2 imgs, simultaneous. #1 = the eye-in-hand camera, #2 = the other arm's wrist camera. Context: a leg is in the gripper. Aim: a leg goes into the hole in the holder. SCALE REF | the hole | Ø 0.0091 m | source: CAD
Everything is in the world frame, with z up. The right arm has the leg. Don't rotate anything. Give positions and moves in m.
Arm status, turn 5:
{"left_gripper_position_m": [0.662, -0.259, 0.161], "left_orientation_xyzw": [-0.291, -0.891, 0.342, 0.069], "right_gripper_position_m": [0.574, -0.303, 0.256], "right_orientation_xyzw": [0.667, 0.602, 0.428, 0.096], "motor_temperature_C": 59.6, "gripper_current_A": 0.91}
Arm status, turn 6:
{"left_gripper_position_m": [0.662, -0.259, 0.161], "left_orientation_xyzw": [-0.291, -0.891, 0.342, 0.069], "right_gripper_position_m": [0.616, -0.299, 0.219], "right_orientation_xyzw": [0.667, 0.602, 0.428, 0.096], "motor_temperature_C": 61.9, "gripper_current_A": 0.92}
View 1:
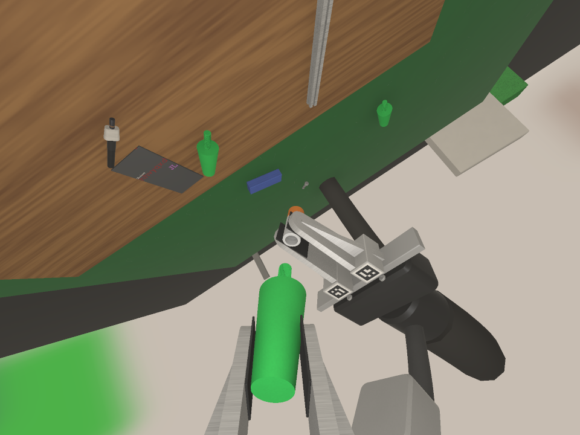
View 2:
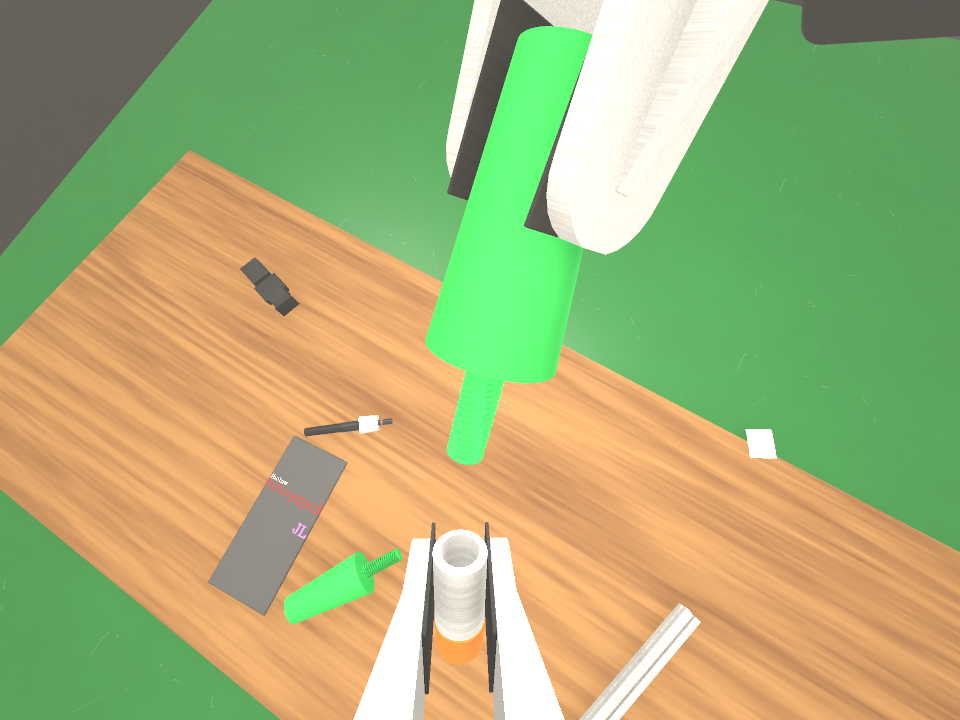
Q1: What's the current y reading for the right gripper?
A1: -0.299
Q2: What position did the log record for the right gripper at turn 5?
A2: [0.574, -0.303, 0.256]
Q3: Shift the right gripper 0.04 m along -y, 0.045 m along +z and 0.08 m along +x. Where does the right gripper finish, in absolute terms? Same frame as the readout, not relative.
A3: [0.696, -0.339, 0.264]
